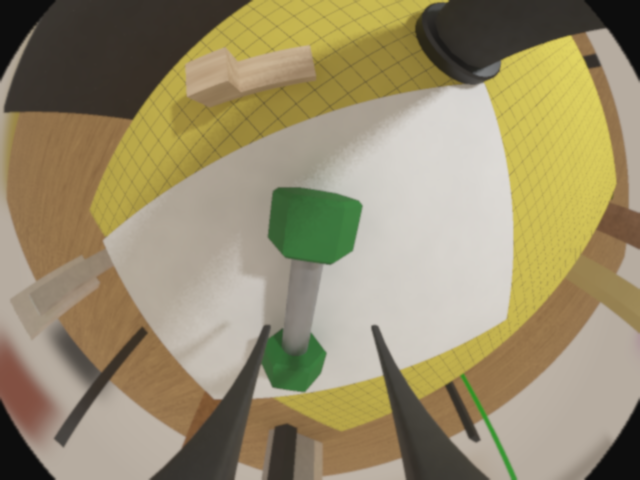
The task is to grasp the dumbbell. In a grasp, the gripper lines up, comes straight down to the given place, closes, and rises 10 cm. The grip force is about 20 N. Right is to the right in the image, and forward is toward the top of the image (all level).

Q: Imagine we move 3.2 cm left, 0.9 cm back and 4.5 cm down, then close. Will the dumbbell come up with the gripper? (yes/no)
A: yes
